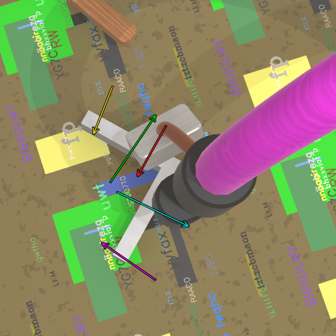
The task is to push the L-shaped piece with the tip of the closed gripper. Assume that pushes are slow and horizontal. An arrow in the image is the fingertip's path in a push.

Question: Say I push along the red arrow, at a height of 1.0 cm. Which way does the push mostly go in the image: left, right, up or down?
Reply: down

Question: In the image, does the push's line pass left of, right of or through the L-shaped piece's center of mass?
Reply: Through it

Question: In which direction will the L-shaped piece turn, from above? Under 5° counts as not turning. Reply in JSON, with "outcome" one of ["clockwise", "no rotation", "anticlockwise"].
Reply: {"outcome": "no rotation"}
